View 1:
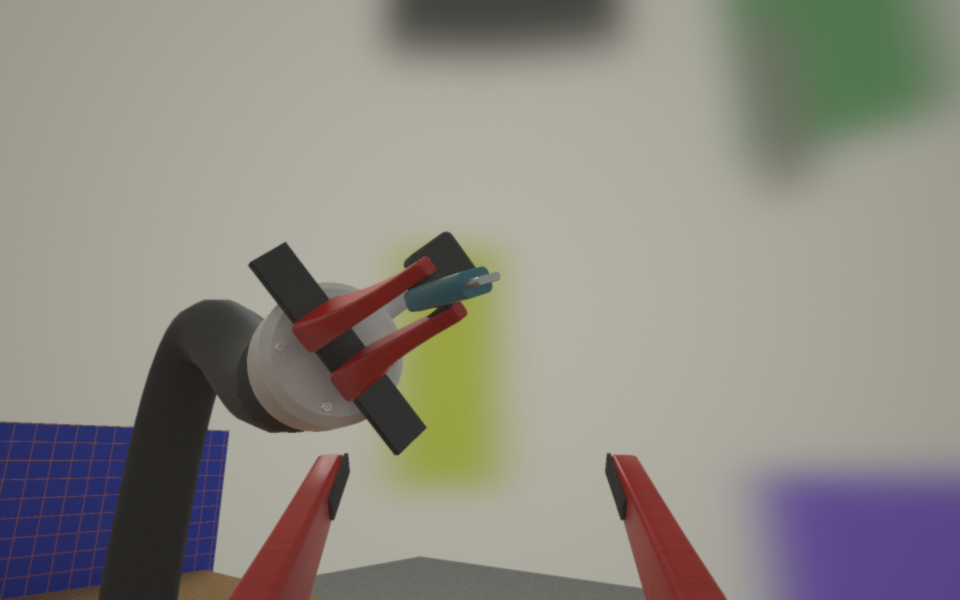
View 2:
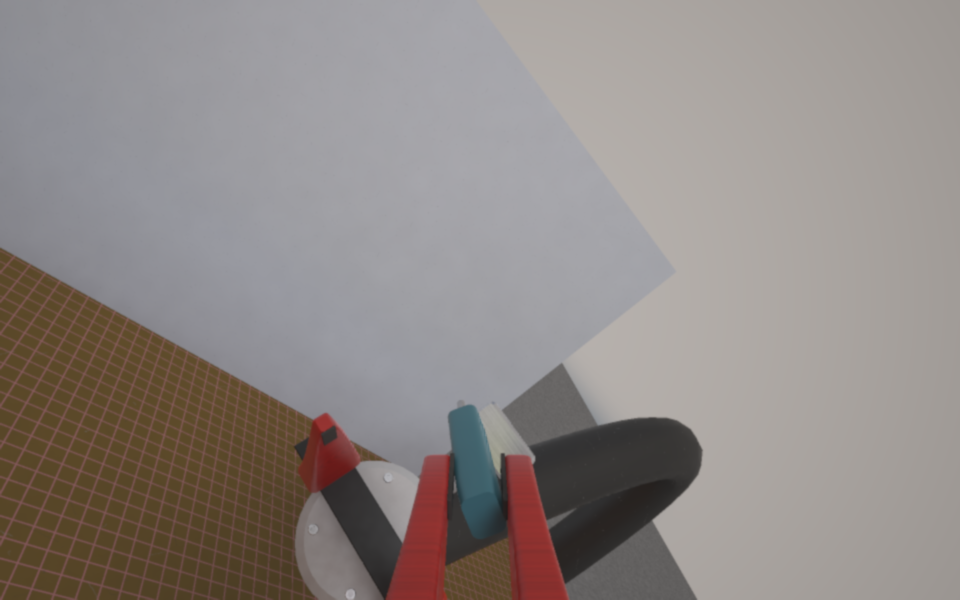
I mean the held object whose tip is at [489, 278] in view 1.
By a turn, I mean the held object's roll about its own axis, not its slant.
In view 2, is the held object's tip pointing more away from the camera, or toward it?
Away
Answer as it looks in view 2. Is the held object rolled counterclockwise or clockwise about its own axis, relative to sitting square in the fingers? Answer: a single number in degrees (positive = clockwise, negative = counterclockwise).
-19
